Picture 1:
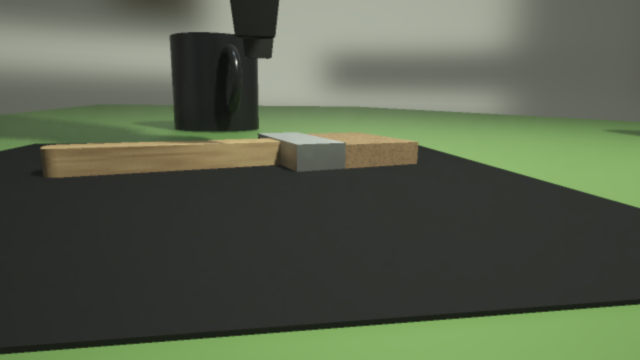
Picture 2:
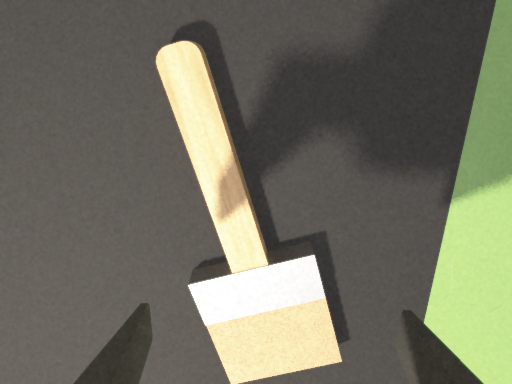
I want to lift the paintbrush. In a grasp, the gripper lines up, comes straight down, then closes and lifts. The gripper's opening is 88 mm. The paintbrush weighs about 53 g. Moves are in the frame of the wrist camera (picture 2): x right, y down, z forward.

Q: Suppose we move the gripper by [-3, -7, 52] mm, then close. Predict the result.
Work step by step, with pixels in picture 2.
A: Open fingertips: [174, 270] and [351, 275]
Their height above the table: 8 mm
Way in: clear.
The fingers overlap it by 5 mm from their tips.
Width at the pads: 67 mm
Once gripped, the pads press on it about 10° from head-on.
Weight: about 53 g
Center of mass: [253, 271], 3 mm horizontally from the middle of where it's gripped
The pads can hold that.
Answer: It's held firmly, and lifts cleanly.
